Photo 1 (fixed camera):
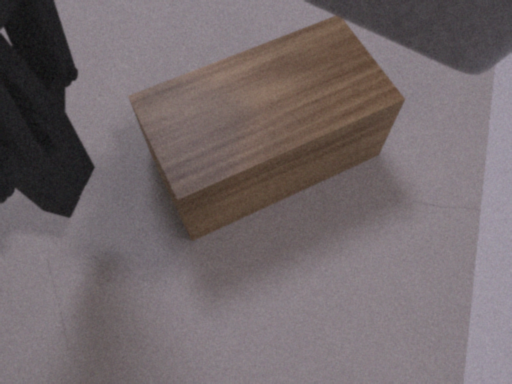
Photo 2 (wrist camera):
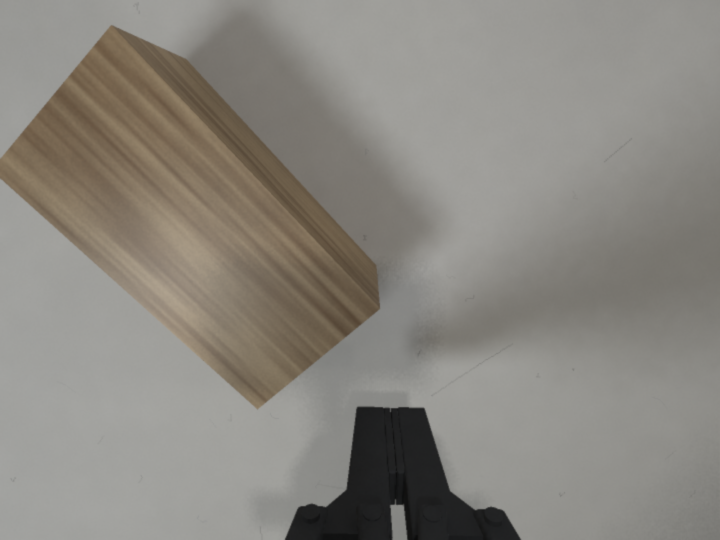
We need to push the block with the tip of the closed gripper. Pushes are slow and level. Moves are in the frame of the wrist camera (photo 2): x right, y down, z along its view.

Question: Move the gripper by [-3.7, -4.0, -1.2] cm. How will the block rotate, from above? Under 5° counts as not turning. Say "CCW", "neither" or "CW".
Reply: neither

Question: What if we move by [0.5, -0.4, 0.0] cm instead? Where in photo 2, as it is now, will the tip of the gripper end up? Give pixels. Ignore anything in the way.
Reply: [402, 409]

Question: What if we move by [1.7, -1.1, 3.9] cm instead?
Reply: [421, 365]

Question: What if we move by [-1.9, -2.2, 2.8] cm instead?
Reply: [341, 346]

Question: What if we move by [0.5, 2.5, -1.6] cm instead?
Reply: [409, 516]

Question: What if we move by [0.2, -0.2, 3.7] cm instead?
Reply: [388, 388]

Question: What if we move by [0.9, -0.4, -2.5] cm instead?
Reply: [427, 439]

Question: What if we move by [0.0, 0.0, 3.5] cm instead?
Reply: [384, 393]
